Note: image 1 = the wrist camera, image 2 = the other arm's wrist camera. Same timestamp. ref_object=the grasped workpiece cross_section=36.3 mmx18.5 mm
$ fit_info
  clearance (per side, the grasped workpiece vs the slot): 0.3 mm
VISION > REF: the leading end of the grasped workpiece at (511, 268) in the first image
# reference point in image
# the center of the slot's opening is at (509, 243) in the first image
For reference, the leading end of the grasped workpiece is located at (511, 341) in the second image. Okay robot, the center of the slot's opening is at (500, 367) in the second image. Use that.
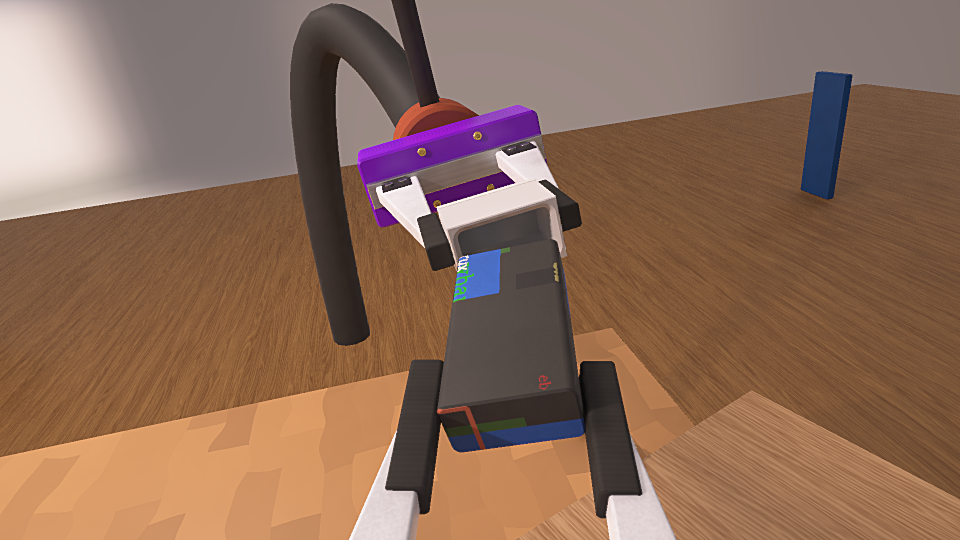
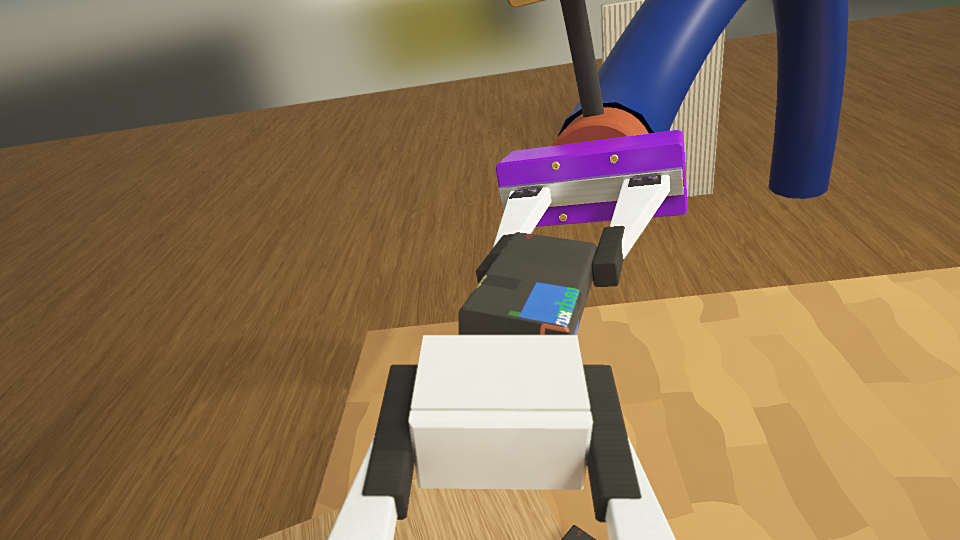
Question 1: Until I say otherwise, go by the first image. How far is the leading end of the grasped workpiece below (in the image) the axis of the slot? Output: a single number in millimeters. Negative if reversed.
4.1
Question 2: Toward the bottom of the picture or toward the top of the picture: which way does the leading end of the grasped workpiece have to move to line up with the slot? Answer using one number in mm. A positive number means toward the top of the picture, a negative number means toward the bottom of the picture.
4.1
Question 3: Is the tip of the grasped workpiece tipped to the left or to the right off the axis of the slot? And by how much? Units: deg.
right, 13°
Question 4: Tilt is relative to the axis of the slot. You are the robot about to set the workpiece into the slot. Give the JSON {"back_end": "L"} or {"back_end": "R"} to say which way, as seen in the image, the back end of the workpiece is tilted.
{"back_end": "L"}
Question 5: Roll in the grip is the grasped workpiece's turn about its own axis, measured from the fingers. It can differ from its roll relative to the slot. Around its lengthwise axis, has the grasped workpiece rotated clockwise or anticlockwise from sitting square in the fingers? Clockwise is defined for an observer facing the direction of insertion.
anticlockwise
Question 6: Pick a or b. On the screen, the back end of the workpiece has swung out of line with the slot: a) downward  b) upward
a
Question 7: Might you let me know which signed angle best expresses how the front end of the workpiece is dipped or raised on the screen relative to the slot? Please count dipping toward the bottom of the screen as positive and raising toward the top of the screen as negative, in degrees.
-13°
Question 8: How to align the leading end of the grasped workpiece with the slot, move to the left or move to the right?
right
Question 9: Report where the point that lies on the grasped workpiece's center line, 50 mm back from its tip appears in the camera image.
(511, 365)
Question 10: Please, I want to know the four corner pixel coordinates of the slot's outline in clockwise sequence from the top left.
(456, 234), (549, 206), (558, 251), (469, 279)
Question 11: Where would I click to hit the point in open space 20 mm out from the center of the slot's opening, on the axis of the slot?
(522, 261)
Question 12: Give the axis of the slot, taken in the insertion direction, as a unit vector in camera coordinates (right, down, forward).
[-0.19, -0.37, 0.91]
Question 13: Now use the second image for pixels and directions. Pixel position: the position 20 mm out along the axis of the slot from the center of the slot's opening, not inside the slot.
(499, 324)
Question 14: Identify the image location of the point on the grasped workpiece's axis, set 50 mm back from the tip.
(543, 277)
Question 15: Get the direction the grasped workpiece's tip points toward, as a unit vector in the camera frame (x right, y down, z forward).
[-0.30, 0.40, -0.86]
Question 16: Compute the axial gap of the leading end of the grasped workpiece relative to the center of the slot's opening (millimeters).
15.2 mm
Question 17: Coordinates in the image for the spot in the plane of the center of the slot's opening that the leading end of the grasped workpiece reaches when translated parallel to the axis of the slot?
(512, 375)
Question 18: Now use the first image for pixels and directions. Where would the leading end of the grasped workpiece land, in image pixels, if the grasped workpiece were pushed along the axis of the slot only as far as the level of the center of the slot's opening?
(502, 253)
